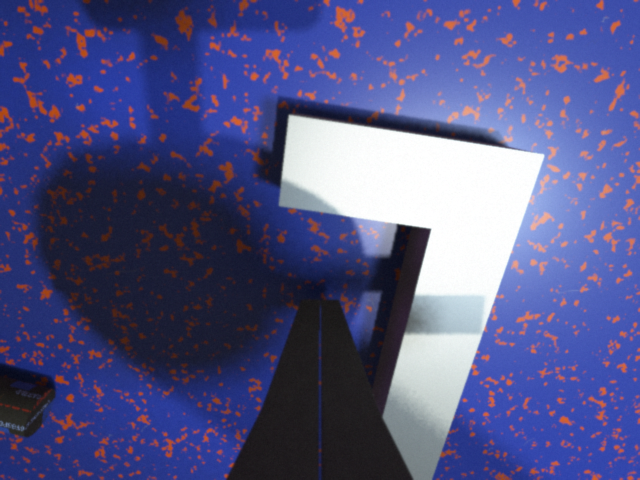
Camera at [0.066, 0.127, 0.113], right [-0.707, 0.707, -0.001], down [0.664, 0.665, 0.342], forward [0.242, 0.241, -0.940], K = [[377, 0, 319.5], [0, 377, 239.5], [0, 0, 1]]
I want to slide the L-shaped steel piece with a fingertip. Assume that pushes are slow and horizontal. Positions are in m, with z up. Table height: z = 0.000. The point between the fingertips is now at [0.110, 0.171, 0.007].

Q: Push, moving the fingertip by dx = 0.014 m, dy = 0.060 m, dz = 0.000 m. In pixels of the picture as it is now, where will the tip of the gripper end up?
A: [409, 435]

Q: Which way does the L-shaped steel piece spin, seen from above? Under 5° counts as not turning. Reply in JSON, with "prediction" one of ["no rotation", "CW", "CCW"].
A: {"prediction": "CCW"}
